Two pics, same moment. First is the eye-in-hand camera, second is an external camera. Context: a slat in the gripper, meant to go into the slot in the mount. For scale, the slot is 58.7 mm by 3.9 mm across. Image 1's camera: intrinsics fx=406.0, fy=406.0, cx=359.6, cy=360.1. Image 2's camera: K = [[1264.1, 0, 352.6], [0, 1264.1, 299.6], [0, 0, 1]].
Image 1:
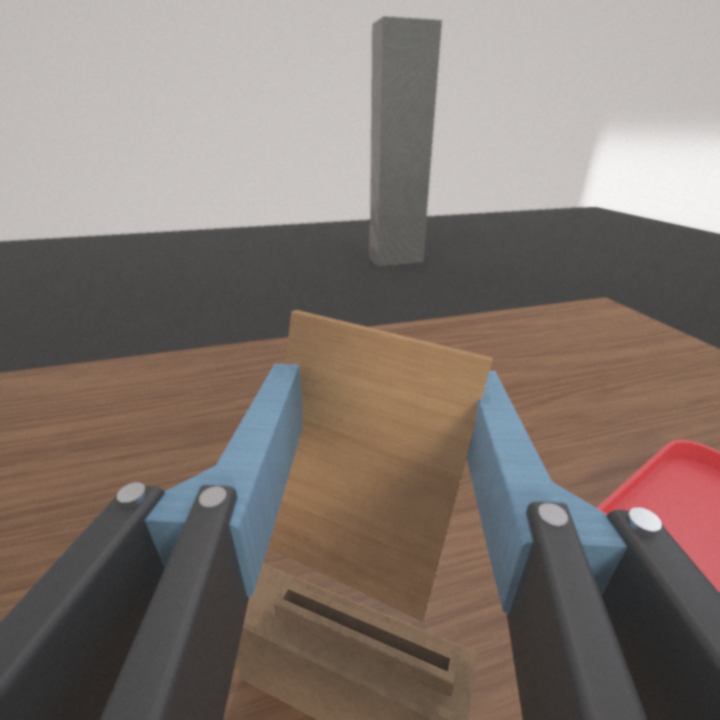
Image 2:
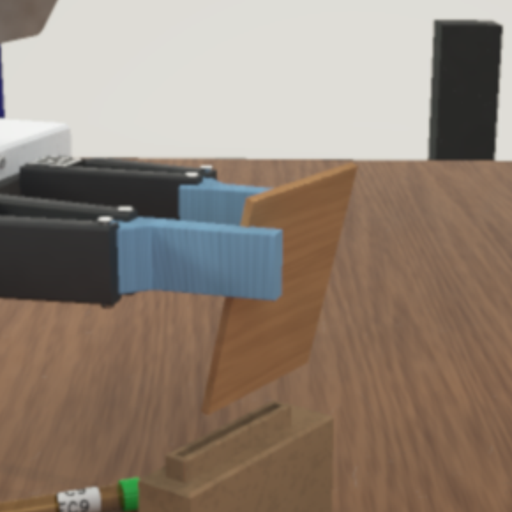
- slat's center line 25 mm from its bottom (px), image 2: (270, 329)
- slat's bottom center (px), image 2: (256, 386)
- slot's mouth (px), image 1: (361, 626)
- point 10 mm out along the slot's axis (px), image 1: (361, 610)
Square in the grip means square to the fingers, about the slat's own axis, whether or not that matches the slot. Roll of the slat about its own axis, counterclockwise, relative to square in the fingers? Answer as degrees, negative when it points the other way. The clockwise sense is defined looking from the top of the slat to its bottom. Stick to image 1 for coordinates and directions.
-19
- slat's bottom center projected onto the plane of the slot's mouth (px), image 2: (256, 423)
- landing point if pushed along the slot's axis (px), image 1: (341, 603)
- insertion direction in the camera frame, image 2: [-0.03, 0.95, 0.30]
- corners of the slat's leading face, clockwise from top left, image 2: (200, 411), (301, 359), (307, 363), (207, 415)
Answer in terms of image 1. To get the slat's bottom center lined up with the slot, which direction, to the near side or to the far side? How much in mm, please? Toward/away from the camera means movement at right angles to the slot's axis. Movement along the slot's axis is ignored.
8.0 mm to the near side
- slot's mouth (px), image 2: (231, 428)
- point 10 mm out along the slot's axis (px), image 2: (231, 403)
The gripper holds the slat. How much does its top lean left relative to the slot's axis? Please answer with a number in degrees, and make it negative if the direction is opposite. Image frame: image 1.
-10
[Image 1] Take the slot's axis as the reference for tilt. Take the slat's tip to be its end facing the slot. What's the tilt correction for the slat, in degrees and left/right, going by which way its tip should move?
10° right
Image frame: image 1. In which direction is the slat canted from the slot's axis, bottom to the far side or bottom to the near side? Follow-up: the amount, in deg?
14 degrees to the near side
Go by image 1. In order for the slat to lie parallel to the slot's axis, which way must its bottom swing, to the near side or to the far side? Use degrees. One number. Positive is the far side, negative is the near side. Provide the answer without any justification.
14
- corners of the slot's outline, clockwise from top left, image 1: (288, 588), (450, 658), (447, 671), (282, 599)
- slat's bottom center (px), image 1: (340, 578)
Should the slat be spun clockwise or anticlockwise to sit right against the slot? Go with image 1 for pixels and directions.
anticlockwise
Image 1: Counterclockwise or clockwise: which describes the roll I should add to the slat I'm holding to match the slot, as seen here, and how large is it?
Counterclockwise, 2°.
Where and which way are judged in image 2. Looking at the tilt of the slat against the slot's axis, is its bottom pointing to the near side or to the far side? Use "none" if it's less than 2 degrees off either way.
far side
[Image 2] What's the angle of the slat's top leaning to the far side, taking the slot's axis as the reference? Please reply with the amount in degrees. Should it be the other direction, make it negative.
-13
